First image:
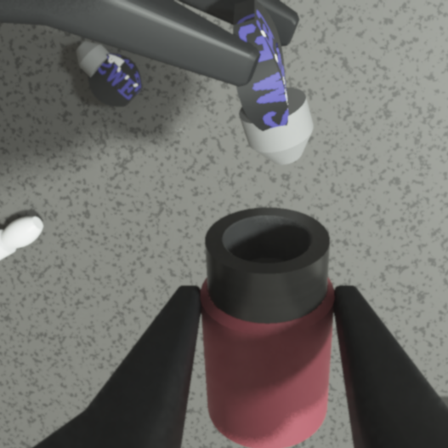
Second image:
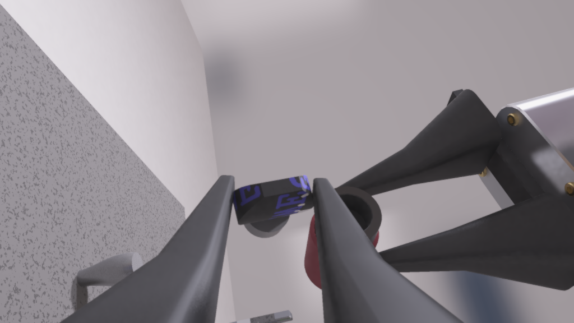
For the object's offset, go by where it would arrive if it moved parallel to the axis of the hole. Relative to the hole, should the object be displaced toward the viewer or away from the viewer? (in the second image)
Away from the viewer
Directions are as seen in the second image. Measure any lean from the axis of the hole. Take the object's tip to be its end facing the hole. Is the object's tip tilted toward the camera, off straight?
No.
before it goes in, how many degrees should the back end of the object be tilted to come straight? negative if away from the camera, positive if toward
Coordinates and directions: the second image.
-11°
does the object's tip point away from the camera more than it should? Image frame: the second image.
yes
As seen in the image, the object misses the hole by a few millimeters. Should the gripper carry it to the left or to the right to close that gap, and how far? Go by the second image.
To the right, 29.4 mm
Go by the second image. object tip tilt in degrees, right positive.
-13
